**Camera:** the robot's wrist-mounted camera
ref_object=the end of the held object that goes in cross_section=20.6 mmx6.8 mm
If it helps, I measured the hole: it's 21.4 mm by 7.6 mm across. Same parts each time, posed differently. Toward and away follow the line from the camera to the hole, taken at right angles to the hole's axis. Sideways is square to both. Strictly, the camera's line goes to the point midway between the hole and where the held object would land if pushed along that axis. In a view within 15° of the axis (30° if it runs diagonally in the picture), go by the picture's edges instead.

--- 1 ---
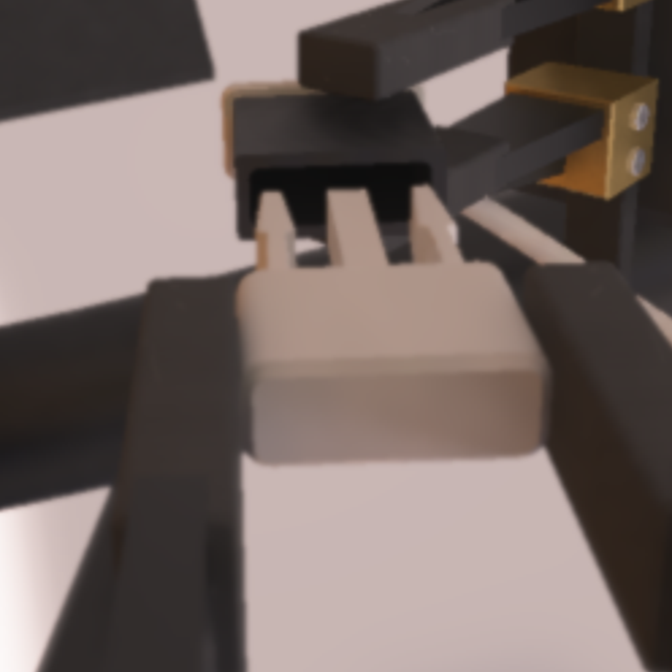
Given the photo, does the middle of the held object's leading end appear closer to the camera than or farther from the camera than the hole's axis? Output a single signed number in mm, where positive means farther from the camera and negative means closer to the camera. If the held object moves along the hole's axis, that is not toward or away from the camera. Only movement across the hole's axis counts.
0.0

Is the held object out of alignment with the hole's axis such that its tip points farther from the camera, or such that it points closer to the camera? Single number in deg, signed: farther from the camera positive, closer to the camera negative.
0.0

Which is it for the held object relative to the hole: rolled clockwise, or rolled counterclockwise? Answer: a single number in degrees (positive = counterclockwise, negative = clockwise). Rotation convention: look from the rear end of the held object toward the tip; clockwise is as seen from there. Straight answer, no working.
0.0
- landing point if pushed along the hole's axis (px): (340,194)
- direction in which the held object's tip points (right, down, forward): [0.02, -0.34, 0.94]

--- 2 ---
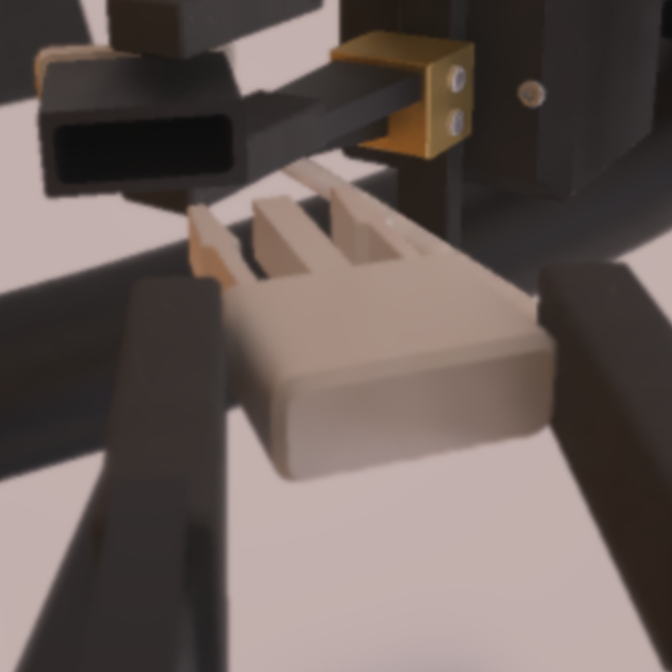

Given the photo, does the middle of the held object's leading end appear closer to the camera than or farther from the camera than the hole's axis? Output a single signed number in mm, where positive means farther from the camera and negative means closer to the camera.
7.1

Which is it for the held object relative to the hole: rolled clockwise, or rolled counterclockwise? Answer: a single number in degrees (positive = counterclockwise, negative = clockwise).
0.0
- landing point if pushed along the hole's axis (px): (255,181)
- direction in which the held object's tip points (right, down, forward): [-0.25, -0.32, 0.91]

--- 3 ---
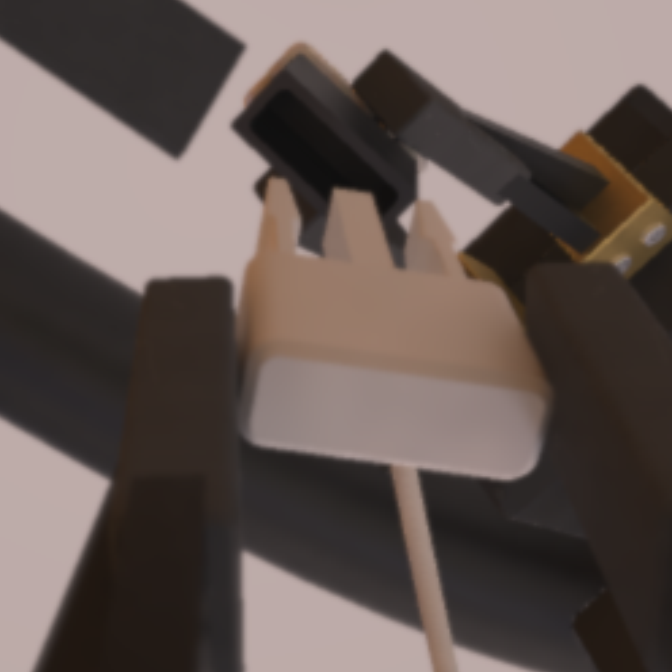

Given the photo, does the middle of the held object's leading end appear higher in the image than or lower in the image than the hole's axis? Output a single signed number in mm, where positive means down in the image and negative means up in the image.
1.9

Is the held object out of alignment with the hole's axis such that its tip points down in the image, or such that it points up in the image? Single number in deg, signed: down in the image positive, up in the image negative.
-9.4

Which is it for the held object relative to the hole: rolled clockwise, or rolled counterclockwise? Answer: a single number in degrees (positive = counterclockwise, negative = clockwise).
32.8
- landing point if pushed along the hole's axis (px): (356,175)
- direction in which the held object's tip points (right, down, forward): [0.02, -0.34, 0.94]

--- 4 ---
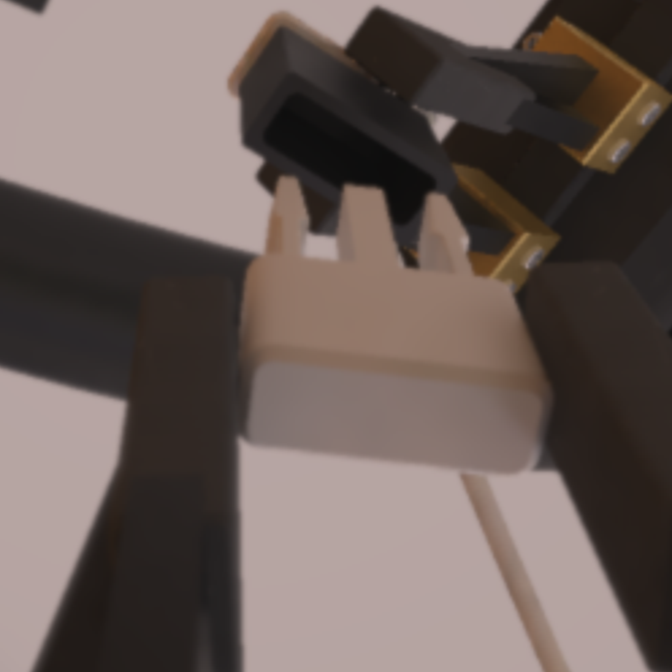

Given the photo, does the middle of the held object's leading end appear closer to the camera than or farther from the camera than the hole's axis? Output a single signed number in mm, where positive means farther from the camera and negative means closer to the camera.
2.4

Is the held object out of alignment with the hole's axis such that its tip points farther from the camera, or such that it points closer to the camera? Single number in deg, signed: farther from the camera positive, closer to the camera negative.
-0.2

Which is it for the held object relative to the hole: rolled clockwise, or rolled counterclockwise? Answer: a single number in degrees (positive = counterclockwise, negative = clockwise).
26.7
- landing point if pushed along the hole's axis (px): (348,180)
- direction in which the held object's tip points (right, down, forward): [0.05, -0.35, 0.93]

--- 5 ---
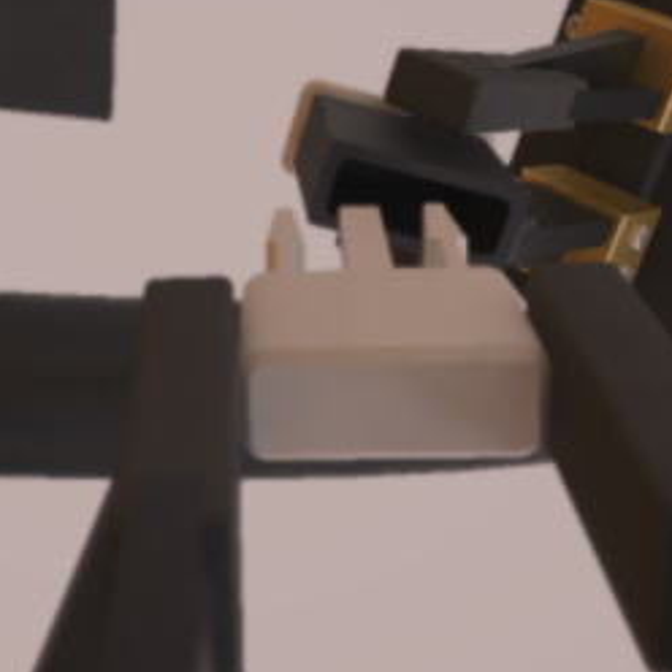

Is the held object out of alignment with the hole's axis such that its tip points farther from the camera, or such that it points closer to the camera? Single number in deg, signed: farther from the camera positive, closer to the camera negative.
2.2

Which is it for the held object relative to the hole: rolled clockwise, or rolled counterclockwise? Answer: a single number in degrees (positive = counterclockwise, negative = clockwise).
18.1
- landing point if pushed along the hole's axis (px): (350,211)
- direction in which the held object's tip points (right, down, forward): [0.06, -0.27, 0.96]

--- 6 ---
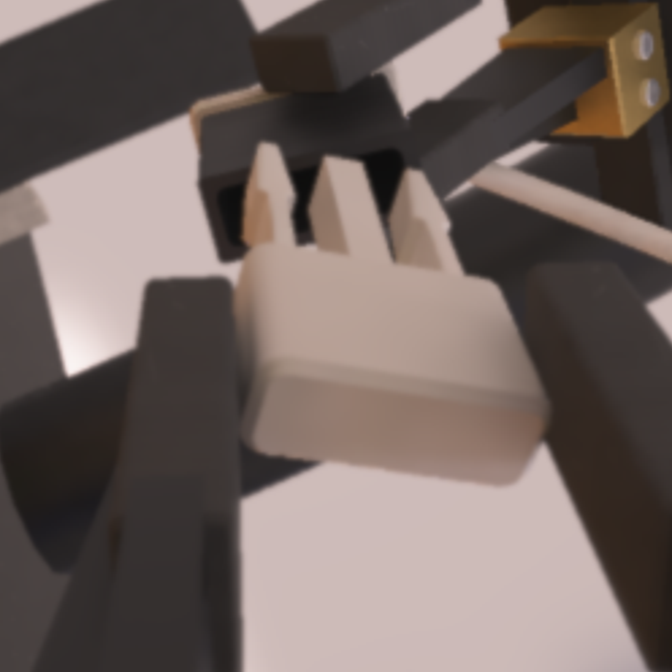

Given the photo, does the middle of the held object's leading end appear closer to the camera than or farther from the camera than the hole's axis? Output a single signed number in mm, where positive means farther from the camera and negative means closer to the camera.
-1.8

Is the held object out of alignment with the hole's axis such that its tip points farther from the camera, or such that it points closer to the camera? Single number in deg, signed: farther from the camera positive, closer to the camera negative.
-8.2

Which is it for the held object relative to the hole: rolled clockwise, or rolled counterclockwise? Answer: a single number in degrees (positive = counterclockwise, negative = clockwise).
-27.0
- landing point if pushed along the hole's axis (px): (333,178)
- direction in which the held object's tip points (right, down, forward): [-0.03, -0.46, 0.88]

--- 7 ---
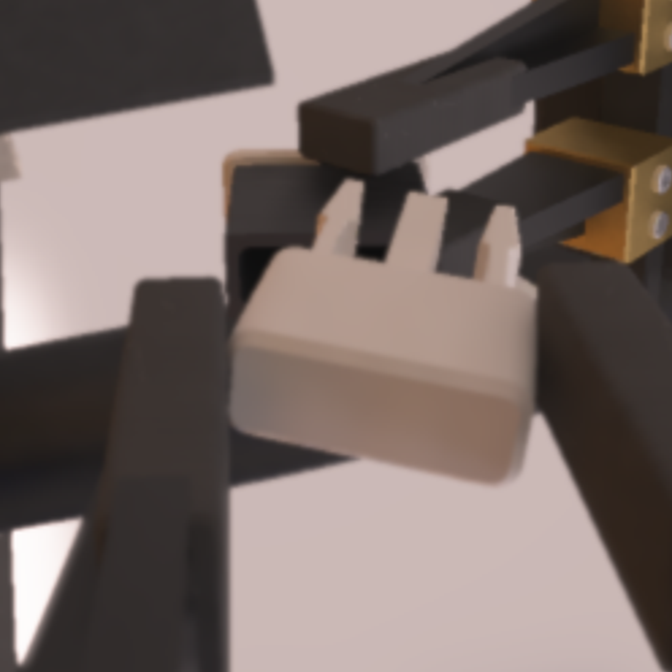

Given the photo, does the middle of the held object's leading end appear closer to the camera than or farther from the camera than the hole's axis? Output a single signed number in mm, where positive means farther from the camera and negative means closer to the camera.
-6.2

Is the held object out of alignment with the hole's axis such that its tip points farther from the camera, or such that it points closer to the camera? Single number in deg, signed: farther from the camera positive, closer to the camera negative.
2.4

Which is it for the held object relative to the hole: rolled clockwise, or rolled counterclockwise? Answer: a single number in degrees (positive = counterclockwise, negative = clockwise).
-6.9
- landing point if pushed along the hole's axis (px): (422,212)
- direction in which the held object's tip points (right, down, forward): [0.28, -0.32, 0.90]

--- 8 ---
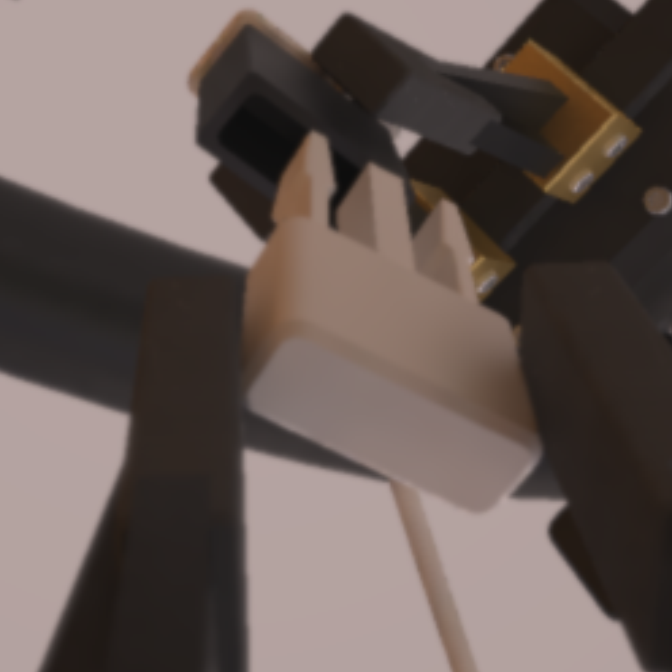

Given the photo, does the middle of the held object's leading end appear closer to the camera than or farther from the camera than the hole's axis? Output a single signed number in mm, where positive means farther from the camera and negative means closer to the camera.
2.6

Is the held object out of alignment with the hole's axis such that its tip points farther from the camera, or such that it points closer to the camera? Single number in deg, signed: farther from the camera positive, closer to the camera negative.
-4.6

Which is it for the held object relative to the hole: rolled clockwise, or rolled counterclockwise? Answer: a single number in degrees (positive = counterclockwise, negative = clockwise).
9.6
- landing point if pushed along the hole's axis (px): (363,175)
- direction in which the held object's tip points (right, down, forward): [0.08, -0.43, 0.90]
